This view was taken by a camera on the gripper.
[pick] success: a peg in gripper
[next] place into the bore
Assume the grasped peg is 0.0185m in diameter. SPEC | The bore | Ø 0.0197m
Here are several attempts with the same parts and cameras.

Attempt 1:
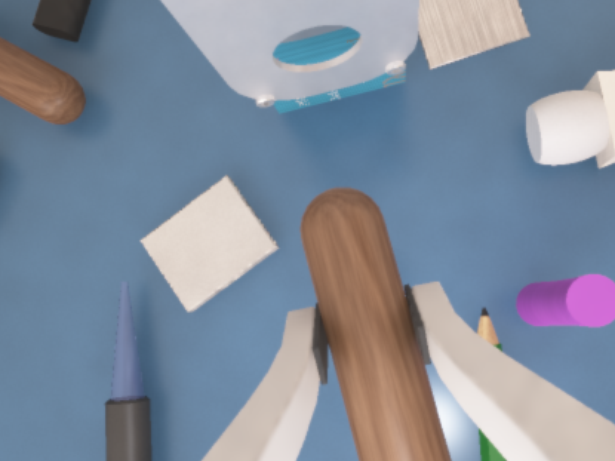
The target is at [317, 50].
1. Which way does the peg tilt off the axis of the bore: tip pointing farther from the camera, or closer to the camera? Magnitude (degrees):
0°
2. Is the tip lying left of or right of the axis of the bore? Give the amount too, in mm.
3.0 mm left

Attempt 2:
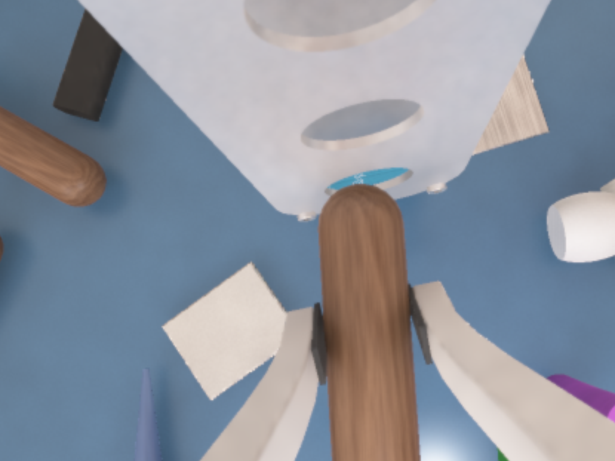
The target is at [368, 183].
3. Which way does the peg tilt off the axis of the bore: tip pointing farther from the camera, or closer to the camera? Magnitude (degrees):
1° closer
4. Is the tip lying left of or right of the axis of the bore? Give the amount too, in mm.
2.4 mm left

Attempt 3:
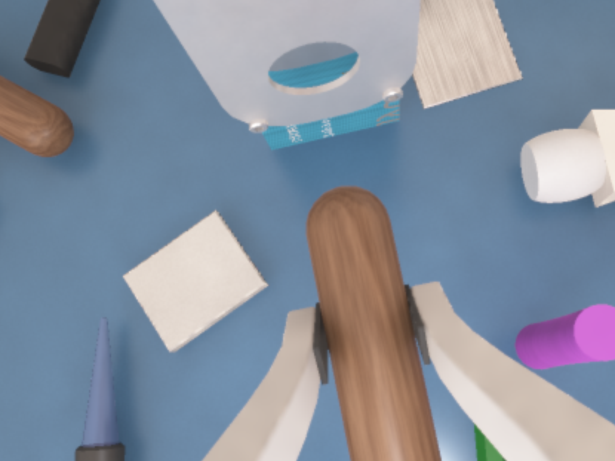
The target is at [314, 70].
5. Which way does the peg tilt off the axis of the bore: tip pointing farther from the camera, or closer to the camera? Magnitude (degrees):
5° closer
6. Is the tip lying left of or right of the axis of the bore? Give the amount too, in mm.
0.3 mm right

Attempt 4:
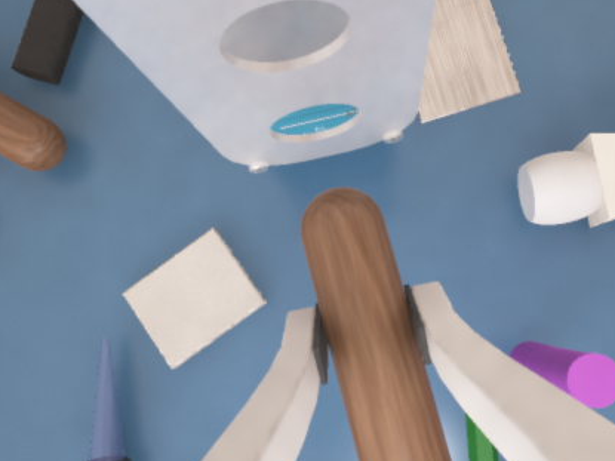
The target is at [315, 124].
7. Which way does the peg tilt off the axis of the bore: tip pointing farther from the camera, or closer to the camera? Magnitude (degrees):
1° farther
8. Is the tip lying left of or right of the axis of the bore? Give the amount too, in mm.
0.6 mm right

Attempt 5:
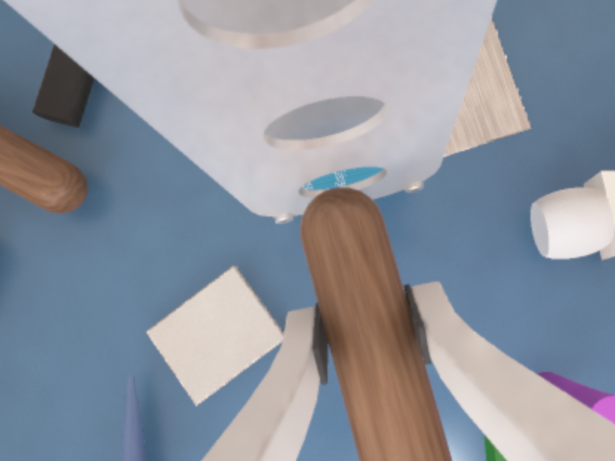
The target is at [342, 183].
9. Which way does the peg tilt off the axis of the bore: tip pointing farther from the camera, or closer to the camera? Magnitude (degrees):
0°
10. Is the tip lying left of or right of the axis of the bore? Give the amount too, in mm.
2.7 mm left

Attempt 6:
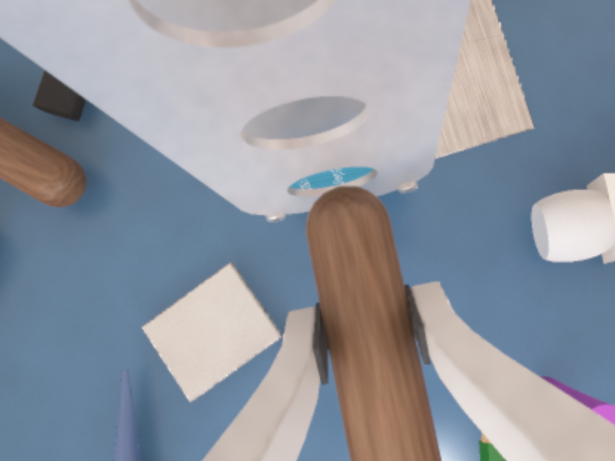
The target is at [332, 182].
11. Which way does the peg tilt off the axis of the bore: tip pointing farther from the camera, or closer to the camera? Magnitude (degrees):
0°
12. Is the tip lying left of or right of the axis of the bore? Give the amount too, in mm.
1.3 mm right

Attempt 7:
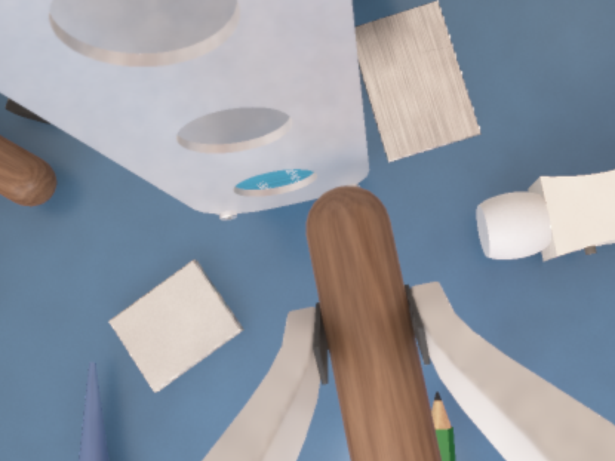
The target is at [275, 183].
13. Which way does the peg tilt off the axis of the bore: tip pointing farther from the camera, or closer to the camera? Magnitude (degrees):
0°
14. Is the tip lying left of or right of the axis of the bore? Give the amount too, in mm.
14.0 mm right
